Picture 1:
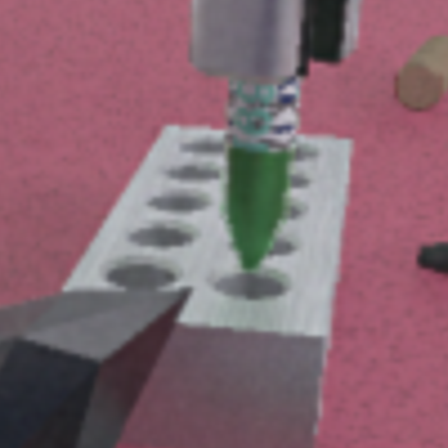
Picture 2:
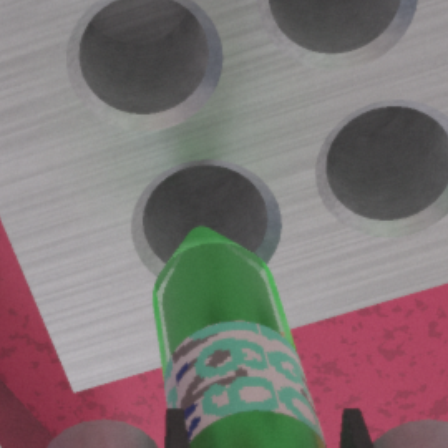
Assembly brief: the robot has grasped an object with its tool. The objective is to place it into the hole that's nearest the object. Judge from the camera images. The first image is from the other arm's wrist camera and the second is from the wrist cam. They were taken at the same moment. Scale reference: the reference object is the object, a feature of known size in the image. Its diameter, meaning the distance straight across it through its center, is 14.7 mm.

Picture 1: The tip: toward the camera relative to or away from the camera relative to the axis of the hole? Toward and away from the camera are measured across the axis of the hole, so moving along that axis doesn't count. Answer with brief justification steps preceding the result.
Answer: Picture 1: tip at (249, 270), hole at (250, 281)
Picture 2: tip at (201, 239), hole at (206, 227)
Let g be the gap along the axis, d the offset away from picture 1's camera, and s the offset to the right in picture 1
s ≈ -0.3 mm
In picture 1 it looks 2.3 mm out along the axis: 0.92 g + 0.39 d = 2.3
In picture 2 it looks -0.9 mm across the axis (right is positive): 0.97 d + 0.25 s = -0.9
Solving: g = 2.9 mm, d = -0.9 mm
Answer: toward
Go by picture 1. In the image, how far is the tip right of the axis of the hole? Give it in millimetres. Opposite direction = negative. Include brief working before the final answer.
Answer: Tip at (249, 270), hole at (250, 281)
Gap along the axis ≈ 2.9 mm
Pushed straight in, it lands at (248, 282)
Its miss has a component of 1.1 px left
Scale that way ≈ 4.51 px/mm
Offset = 1.1 / 4.51 = 0.2 mm
Answer: -0.2
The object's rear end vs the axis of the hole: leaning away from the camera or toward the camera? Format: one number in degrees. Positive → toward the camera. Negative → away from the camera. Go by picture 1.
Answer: -1
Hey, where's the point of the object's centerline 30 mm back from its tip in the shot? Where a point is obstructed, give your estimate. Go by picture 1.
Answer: (260, 136)
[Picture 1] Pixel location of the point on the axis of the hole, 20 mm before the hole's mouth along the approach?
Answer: (254, 195)
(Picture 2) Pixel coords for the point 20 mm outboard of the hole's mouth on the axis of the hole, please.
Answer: (221, 314)
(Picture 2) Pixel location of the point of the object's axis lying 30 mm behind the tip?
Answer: (234, 386)
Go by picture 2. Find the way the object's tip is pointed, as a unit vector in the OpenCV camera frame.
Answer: [0.00, -0.33, 0.95]
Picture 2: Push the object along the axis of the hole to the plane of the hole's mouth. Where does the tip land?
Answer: (199, 228)
